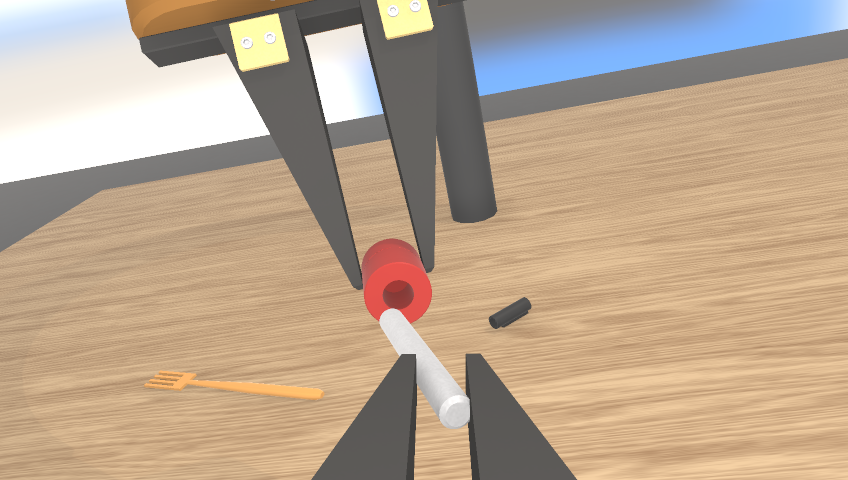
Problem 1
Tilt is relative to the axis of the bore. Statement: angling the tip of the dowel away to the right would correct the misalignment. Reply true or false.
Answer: true
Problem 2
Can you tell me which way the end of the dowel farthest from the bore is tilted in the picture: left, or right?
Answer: Right
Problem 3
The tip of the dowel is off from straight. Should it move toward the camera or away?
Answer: toward
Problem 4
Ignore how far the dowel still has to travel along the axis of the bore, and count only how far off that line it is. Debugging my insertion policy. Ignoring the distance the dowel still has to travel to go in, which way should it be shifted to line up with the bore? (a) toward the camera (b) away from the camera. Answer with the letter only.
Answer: a
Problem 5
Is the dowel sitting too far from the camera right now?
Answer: Yes
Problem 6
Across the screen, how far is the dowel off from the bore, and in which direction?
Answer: 4 mm to the left
